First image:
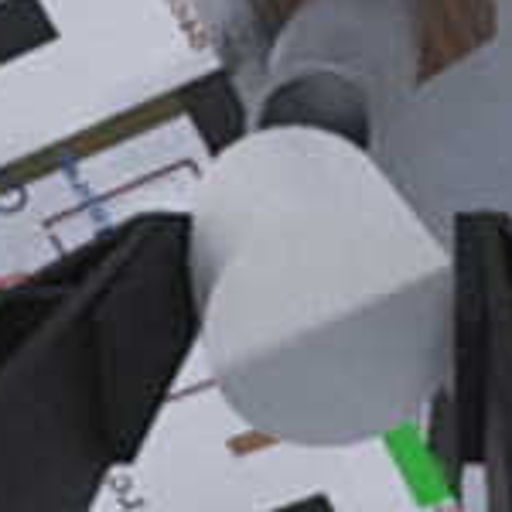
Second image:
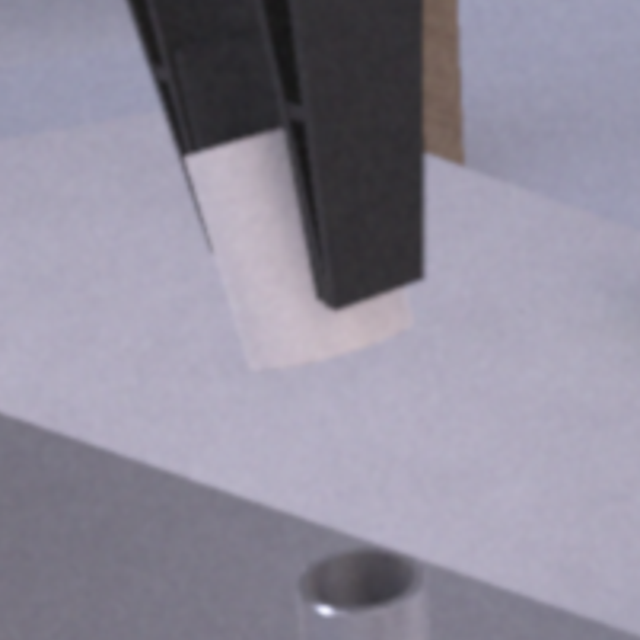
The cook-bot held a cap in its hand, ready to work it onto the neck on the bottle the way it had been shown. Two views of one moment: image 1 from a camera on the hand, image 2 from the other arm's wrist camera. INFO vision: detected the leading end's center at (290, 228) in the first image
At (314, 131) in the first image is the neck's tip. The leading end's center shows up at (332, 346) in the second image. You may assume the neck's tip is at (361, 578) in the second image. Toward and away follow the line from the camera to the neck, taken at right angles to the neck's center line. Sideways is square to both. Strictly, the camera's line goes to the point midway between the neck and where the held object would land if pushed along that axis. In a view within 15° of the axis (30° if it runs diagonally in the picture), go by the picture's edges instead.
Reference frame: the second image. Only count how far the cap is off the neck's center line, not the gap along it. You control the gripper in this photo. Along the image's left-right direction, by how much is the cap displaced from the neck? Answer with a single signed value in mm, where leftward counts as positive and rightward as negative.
+1.1 mm
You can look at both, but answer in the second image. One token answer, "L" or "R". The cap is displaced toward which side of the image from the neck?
L
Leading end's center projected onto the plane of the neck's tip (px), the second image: (351, 571)
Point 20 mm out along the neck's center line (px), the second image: (349, 434)
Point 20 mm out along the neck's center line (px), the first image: (286, 190)
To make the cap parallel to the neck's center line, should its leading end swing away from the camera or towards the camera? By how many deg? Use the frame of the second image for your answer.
14.2° away
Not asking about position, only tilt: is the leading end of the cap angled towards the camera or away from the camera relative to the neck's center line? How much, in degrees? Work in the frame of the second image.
14.2° towards
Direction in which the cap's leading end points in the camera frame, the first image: [-0.26, -0.32, 0.91]
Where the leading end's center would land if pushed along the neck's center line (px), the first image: (332, 131)
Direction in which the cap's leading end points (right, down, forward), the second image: [0.26, 0.93, 0.26]
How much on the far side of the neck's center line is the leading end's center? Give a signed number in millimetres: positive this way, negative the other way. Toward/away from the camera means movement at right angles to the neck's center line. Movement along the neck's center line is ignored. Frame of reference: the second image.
1.9
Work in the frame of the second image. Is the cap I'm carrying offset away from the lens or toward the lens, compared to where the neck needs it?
It's offset away from the lens.
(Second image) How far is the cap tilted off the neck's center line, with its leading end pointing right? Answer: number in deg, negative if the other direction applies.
11.5
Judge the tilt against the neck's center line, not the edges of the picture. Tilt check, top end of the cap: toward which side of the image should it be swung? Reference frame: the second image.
Right
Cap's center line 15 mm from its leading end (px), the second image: (295, 220)
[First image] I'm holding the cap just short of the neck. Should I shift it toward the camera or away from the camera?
I should shift it away from the camera.
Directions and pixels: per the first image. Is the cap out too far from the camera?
No
